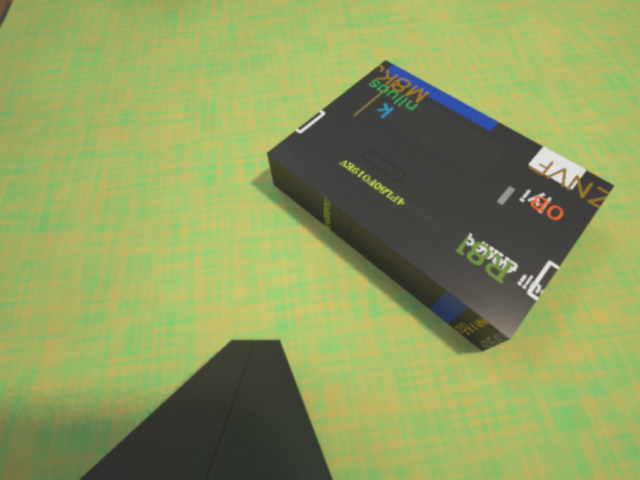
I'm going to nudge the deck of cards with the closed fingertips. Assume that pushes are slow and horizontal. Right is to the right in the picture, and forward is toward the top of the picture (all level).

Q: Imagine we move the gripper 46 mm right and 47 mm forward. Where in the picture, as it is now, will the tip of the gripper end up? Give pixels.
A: (399, 217)

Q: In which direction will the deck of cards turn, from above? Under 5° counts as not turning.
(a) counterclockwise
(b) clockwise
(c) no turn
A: c
